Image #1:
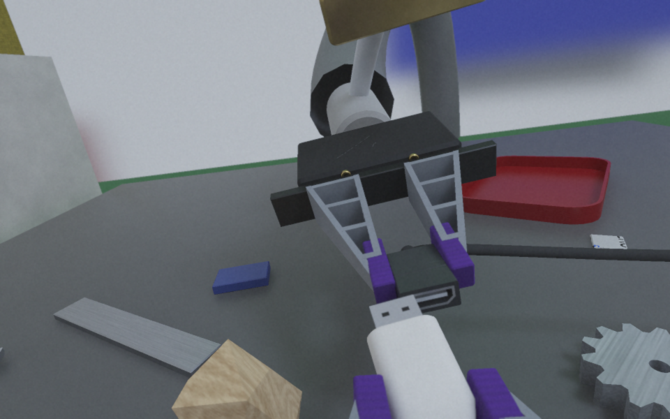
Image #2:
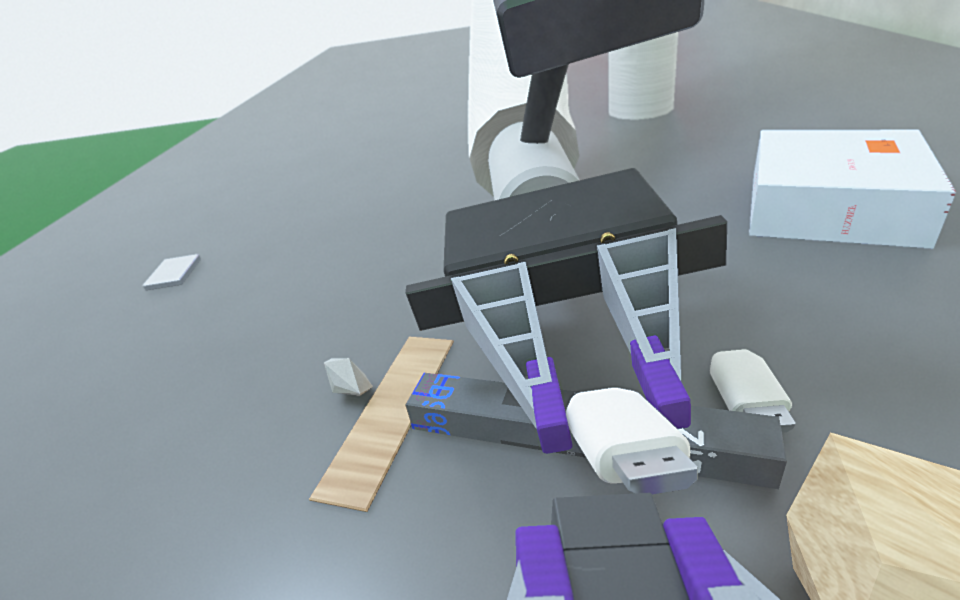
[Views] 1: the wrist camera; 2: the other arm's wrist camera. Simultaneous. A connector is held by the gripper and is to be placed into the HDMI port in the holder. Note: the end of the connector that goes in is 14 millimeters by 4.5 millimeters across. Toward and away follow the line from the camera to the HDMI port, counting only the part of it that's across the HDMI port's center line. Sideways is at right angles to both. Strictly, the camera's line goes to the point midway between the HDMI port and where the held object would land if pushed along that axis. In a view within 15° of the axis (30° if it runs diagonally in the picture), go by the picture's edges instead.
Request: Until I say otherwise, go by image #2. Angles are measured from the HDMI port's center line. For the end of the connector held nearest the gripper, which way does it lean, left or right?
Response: left
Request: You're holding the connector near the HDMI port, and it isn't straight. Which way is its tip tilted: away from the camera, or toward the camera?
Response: toward
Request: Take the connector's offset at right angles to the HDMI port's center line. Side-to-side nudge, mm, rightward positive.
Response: -13.0 mm
